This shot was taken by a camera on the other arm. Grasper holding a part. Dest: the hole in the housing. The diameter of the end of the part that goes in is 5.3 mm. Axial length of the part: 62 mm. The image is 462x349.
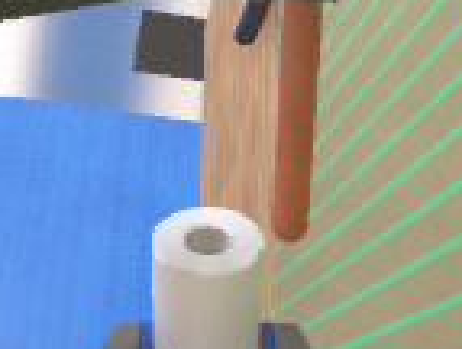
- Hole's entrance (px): (208, 238)
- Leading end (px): (288, 240)
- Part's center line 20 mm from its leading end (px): (296, 107)
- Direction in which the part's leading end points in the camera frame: [-0.03, 0.95, 0.30]
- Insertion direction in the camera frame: [-0.02, 0.89, 0.46]
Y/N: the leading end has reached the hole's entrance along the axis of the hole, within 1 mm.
Yes
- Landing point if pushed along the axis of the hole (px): (288, 242)
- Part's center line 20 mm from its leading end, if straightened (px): (297, 116)
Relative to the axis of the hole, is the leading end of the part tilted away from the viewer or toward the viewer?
Toward
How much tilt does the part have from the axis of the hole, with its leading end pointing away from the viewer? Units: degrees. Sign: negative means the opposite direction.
-10
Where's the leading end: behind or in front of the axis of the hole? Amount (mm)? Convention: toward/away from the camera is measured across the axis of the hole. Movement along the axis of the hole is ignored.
0 mm
